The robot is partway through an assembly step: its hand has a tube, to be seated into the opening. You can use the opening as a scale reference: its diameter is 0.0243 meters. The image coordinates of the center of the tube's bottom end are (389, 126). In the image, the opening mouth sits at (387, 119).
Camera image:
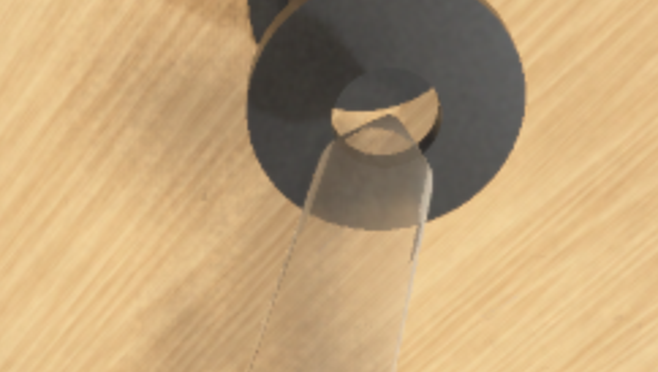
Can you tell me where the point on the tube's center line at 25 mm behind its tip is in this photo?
(371, 191)
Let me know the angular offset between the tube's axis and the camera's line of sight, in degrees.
30.9
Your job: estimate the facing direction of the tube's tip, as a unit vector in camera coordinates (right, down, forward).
[0.18, -0.69, 0.70]
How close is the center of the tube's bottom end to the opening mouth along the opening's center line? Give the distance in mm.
6 mm
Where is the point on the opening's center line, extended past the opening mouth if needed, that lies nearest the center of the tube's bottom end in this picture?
(389, 133)
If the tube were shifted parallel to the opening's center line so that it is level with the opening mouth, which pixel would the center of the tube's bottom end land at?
(386, 113)
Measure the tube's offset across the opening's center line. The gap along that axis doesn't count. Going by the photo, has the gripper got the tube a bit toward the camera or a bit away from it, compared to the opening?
A bit toward the camera, 2 mm.
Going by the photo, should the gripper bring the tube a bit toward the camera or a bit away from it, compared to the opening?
A bit away from the camera, 2 mm.
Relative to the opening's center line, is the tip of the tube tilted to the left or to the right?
right
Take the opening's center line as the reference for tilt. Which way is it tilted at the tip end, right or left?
right
